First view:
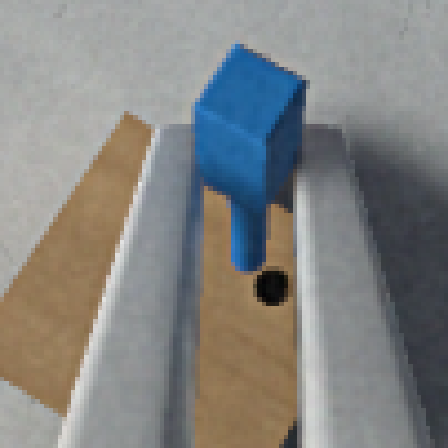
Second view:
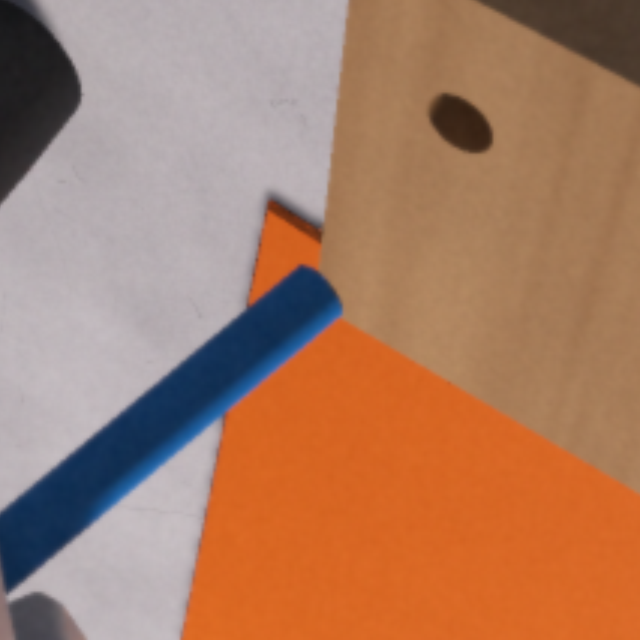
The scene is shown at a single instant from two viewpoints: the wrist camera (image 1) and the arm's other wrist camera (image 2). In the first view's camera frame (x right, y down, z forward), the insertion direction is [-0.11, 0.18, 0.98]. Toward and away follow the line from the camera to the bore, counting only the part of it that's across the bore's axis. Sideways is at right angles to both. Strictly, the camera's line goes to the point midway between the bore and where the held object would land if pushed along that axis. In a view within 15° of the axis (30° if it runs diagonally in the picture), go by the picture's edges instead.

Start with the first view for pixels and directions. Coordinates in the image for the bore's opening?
(273, 286)

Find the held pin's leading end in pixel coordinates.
(248, 256)

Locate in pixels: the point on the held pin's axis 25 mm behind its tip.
(249, 205)

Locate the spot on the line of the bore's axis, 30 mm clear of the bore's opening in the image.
(276, 289)

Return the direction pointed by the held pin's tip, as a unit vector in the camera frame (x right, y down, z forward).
[-0.11, 0.44, 0.89]

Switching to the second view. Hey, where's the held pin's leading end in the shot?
(322, 288)

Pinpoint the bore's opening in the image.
(460, 123)

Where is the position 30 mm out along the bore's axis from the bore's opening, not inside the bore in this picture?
(251, 373)

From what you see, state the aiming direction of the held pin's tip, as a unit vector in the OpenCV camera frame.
[0.74, -0.62, 0.26]

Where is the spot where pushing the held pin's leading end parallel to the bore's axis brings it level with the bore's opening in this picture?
(432, 157)

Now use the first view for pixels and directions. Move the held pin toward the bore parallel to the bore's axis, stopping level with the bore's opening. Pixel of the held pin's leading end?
(249, 257)

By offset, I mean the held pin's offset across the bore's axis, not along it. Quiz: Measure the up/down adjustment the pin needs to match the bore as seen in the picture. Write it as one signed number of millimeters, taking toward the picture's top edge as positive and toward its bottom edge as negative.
-4.7 mm

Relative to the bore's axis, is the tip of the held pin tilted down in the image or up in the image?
down

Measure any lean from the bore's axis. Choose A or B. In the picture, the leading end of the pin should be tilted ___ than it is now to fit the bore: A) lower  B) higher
B

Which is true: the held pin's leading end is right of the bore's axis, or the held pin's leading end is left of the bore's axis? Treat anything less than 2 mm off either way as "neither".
left

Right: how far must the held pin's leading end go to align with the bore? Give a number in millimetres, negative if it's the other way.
4.0

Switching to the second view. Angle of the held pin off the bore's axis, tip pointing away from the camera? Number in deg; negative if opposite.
-12

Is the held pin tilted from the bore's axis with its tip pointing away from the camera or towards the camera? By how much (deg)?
12° towards
